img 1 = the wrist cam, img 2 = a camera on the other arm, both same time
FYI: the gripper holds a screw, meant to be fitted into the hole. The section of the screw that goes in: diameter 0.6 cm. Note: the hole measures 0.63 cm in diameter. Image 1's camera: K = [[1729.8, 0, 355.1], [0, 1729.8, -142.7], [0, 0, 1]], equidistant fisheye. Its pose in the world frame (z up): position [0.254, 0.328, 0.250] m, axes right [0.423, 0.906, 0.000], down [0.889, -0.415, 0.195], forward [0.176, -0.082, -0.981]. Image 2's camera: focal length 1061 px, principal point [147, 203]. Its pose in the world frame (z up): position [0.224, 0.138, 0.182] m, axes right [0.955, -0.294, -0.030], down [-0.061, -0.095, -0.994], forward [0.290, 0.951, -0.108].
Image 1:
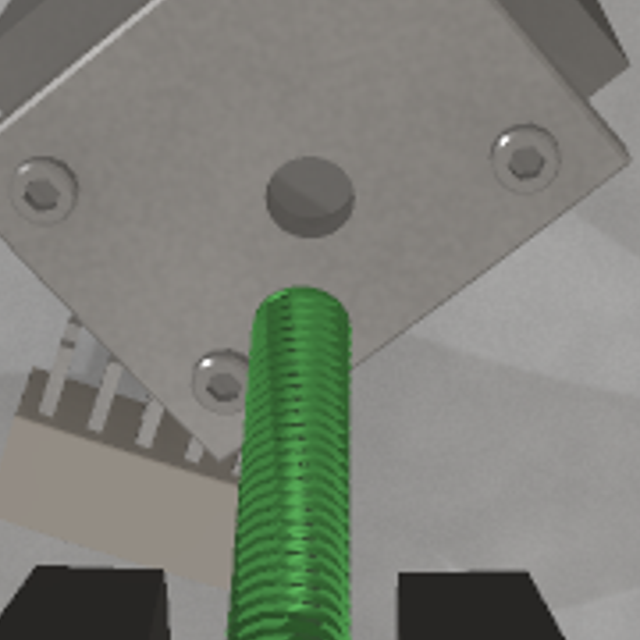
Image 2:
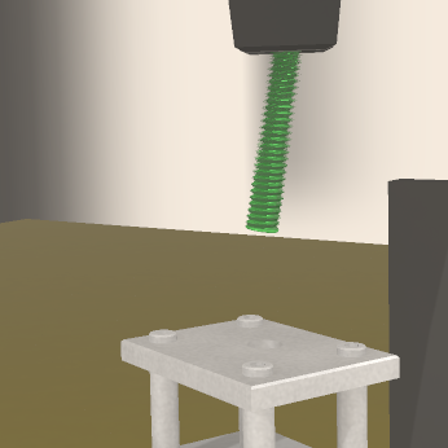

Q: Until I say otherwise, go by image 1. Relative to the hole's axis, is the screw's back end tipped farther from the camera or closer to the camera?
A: Farther
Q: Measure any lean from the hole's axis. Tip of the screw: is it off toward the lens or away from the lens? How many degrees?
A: Toward the lens, 9°
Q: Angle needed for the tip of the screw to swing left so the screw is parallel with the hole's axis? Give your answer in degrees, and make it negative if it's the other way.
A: -1
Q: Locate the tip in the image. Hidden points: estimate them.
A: [301, 324]
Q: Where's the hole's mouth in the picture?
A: [310, 198]
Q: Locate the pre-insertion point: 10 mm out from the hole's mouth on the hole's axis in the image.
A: [306, 256]
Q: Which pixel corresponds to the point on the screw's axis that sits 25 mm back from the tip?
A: [288, 621]
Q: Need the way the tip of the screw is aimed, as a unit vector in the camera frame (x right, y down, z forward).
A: [0.00, -0.34, 0.94]
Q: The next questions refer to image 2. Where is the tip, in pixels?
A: [261, 230]
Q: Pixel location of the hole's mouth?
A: [264, 344]
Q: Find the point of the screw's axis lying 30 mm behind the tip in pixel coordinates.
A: [286, 55]
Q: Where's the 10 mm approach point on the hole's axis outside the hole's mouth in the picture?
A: [263, 287]
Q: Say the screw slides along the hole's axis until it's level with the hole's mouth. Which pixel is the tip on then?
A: [263, 344]
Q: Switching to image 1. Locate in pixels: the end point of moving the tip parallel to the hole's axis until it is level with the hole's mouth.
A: [310, 196]
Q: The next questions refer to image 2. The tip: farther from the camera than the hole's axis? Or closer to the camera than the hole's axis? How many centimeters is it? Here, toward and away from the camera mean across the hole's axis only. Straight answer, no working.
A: 0.0 cm
